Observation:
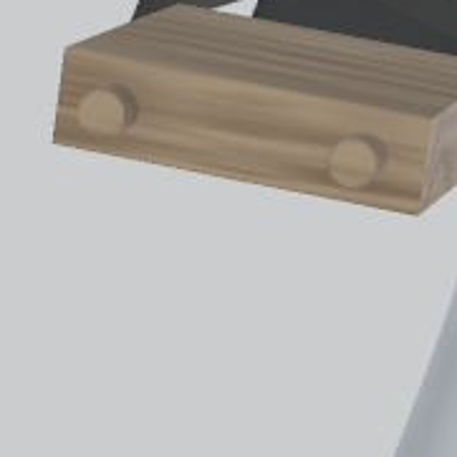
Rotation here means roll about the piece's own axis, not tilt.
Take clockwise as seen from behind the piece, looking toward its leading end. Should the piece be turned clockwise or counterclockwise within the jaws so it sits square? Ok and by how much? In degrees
15 degrees counterclockwise
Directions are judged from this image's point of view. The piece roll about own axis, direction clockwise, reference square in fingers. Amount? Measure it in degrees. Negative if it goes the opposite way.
-15
